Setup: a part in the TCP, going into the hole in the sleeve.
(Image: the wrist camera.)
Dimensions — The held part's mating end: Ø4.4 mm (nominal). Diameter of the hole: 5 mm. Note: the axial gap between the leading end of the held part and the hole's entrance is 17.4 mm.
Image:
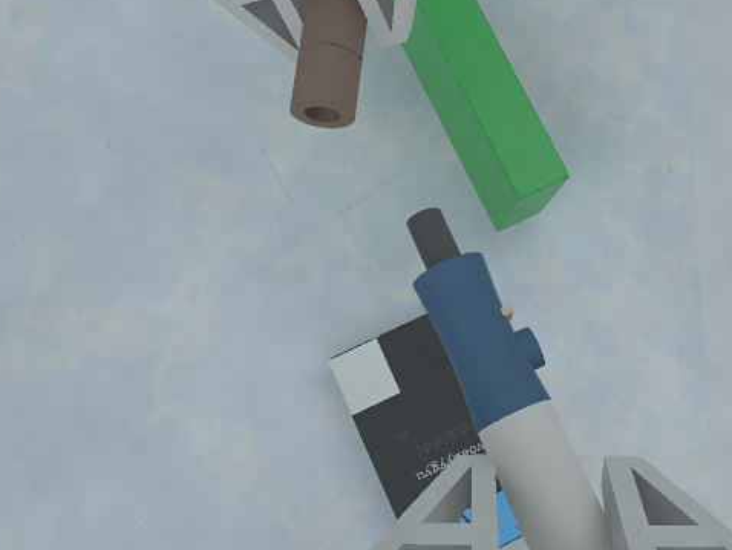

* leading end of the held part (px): [423, 216]
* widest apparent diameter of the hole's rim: 37 px
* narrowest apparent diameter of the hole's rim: 15 px
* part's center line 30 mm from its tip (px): [534, 460]
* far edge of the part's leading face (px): [421, 223]
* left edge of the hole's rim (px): [304, 112]
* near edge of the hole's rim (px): [322, 106]
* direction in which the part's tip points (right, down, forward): [-0.41, -0.85, 0.33]
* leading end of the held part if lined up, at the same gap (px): [305, 236]
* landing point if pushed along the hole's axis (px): [435, 83]
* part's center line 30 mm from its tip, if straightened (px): [397, 486]

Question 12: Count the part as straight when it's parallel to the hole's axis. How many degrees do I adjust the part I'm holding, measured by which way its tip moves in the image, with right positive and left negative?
28°

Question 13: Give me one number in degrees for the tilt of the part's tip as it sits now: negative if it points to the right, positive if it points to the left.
+28°

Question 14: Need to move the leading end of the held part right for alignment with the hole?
no

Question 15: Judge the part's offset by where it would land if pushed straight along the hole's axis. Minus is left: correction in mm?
-14.0 mm

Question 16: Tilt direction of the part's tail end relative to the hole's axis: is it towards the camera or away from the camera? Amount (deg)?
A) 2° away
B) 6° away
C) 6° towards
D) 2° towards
C

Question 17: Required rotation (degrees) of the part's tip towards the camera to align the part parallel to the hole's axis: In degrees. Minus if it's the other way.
+6

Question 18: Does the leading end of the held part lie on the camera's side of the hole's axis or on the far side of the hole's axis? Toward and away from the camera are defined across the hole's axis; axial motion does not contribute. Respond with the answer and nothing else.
camera's side

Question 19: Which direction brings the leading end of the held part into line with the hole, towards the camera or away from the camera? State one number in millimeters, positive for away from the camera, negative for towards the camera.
+13.6
